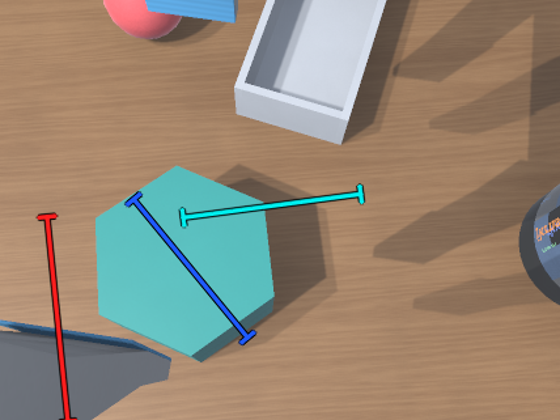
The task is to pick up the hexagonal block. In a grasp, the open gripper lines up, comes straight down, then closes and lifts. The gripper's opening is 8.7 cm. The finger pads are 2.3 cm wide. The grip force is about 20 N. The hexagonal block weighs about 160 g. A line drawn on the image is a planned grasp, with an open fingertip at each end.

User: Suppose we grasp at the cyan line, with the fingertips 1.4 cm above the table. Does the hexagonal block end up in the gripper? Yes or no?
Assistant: No
